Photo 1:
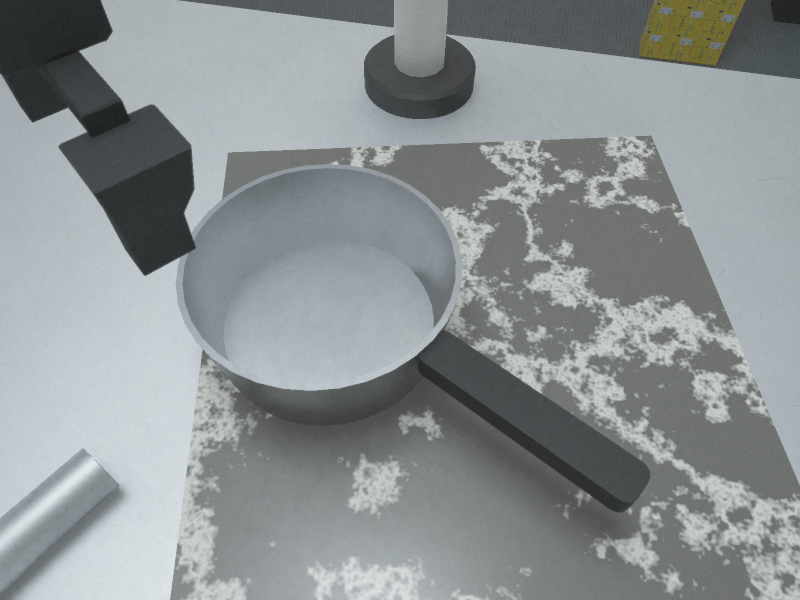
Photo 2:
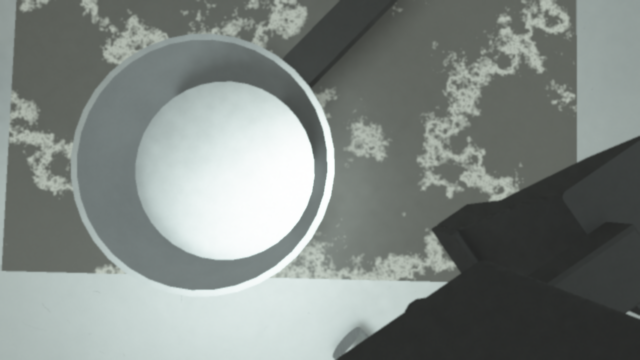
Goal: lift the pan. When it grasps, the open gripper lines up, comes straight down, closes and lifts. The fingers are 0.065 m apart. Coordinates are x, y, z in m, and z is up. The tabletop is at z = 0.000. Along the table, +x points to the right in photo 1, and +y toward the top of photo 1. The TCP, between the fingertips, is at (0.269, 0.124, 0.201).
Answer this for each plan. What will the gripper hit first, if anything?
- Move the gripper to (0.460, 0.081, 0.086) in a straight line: Nothing
